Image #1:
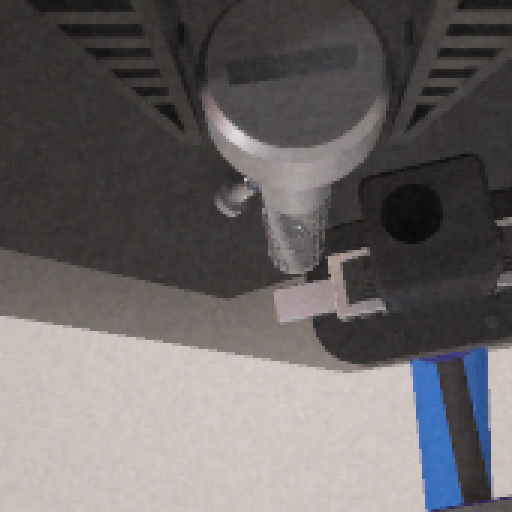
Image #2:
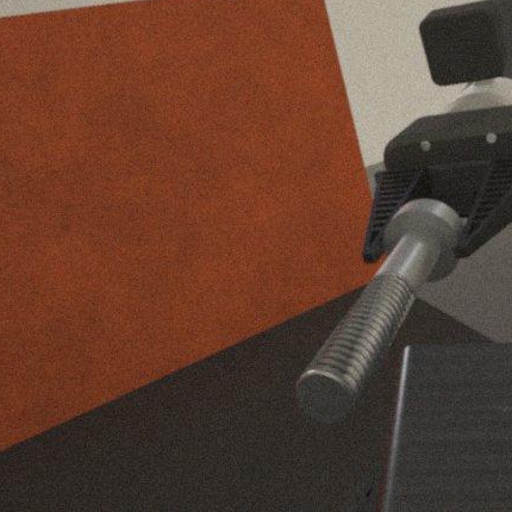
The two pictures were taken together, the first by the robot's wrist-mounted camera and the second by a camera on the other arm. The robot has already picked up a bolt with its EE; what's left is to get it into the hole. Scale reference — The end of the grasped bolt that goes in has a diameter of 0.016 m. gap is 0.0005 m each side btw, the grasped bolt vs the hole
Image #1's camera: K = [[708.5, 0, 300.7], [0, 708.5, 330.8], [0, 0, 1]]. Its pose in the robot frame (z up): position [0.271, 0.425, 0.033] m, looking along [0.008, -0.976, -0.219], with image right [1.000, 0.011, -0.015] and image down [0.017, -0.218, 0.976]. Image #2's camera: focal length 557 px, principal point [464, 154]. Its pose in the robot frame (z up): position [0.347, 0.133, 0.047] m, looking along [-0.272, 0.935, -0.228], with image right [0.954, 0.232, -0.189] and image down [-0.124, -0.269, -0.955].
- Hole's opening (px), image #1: [411, 213]
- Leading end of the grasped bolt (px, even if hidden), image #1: [295, 248]
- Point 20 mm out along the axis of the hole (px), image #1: [407, 194]
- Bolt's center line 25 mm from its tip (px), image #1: [295, 217]
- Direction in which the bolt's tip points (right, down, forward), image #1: [-0.01, 0.18, 0.98]
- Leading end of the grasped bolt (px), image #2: [323, 399]
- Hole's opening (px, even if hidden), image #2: [460, 411]
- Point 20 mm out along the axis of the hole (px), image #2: [461, 353]
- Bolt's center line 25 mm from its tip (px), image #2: [363, 336]
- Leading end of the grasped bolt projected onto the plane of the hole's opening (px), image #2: [321, 404]
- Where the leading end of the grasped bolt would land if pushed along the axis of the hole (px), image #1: [297, 249]
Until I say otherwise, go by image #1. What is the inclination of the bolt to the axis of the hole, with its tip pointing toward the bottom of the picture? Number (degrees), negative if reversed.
6.0
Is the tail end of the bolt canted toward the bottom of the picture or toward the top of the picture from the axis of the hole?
Up
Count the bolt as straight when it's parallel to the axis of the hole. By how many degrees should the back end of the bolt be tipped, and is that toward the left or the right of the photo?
11.7°, toward the left.
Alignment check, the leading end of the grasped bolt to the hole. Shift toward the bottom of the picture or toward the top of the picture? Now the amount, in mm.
9 mm up
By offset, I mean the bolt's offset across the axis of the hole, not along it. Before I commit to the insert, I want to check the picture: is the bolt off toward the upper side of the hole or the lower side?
It's off toward the lower side in the picture.
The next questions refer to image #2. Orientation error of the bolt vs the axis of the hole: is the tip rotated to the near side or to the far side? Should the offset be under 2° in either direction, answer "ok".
ok
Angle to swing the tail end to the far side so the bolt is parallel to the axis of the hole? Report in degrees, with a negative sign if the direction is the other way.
-1.4
